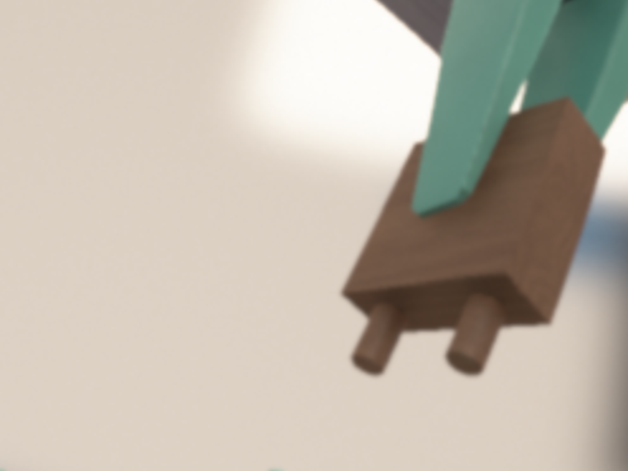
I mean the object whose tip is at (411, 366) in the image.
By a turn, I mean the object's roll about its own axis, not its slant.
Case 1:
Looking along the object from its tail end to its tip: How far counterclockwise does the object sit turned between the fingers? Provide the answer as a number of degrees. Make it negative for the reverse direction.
7
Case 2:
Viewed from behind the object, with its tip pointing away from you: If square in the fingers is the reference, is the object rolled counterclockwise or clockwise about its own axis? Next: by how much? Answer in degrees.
7 degrees counterclockwise
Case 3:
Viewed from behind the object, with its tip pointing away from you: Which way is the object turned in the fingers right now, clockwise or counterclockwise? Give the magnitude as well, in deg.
7 degrees counterclockwise
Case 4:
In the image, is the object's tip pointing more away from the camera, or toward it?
Toward
